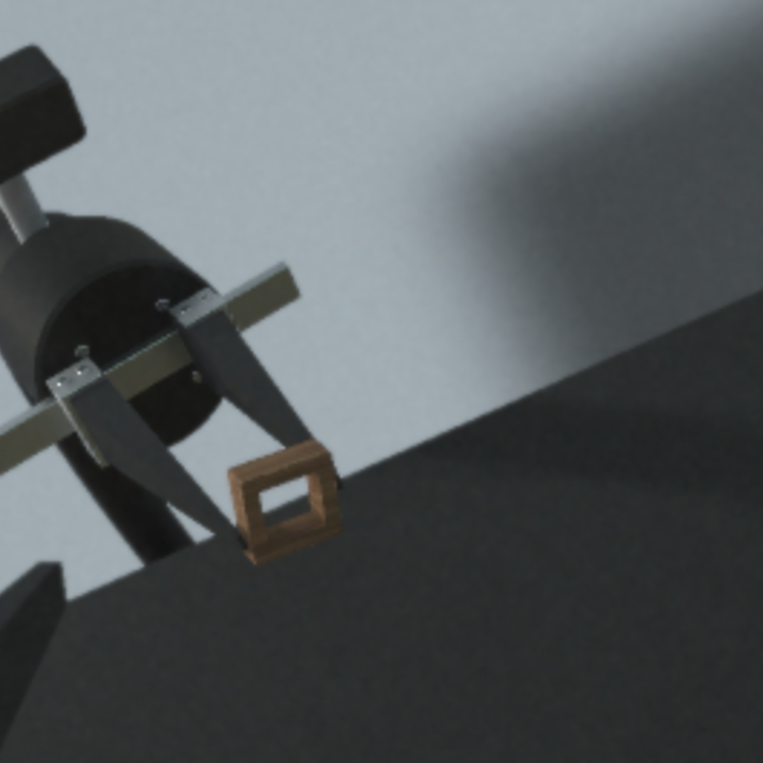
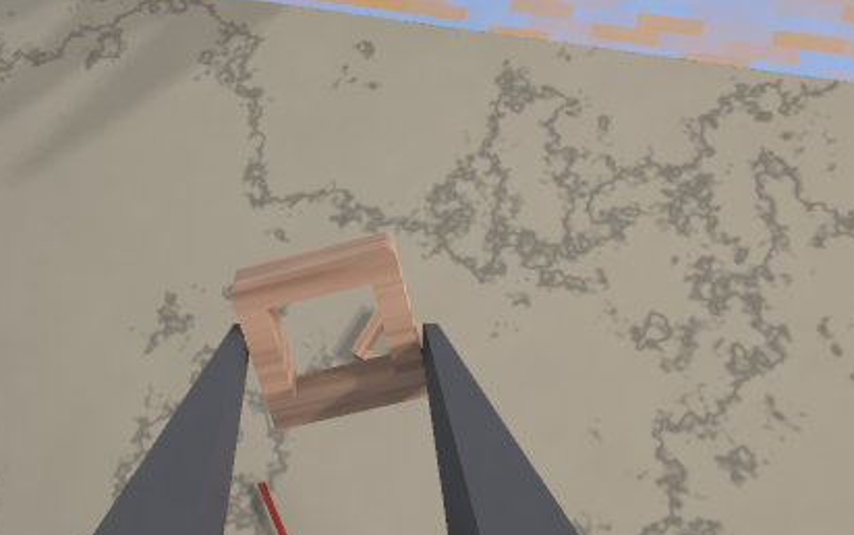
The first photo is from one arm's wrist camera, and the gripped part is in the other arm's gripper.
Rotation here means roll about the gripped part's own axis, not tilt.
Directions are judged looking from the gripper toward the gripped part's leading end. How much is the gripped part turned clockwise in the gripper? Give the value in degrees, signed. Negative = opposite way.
-15
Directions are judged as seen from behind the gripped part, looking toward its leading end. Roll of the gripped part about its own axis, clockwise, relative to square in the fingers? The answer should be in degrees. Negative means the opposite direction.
-15
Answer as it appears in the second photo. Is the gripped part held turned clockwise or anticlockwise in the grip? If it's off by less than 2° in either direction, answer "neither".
anticlockwise
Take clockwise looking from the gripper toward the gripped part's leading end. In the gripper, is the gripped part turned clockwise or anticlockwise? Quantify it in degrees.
anticlockwise, 15°
